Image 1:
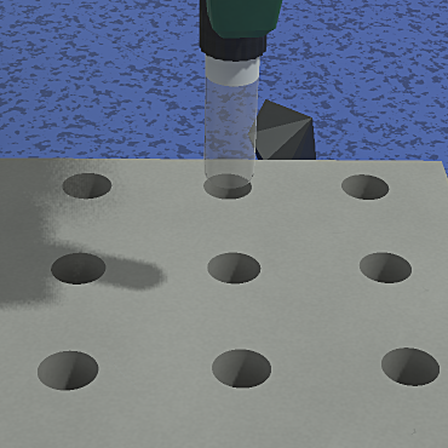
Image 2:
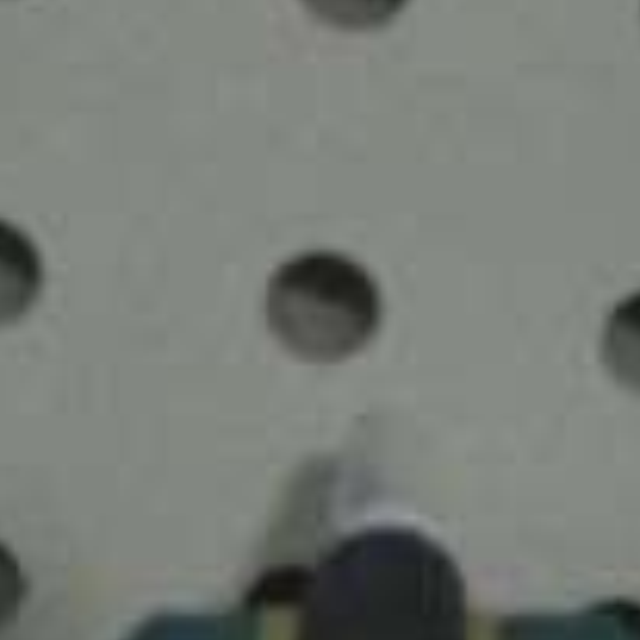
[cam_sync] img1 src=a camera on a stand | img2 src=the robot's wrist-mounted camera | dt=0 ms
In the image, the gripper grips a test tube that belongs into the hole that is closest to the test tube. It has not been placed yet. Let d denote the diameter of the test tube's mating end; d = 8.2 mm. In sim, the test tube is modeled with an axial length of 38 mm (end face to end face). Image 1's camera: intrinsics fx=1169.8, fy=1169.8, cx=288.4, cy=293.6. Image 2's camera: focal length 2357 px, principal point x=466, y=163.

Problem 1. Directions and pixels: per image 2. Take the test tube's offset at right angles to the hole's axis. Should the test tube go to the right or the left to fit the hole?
It should go to the left.
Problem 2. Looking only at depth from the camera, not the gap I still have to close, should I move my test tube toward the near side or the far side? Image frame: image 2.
Toward the near side.
